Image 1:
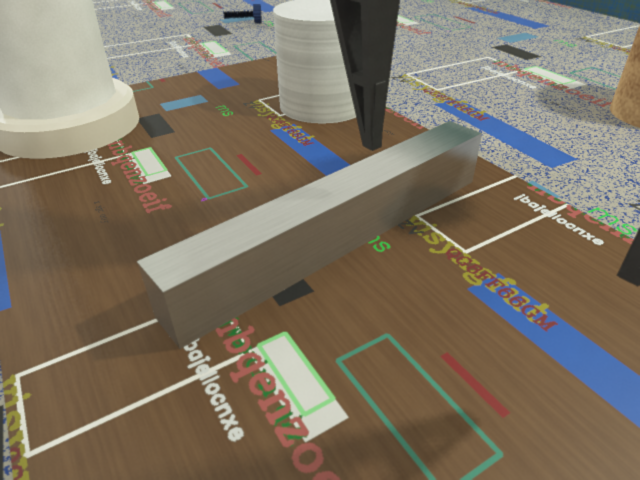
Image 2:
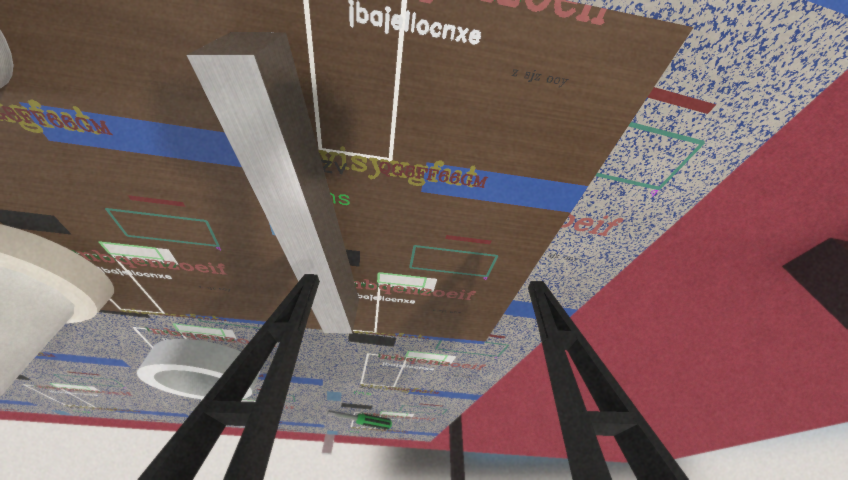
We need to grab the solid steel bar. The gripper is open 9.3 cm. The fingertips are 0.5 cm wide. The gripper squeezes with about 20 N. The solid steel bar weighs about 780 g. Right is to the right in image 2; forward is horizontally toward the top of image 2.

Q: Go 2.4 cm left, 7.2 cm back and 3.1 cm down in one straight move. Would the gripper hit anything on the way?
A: Yes
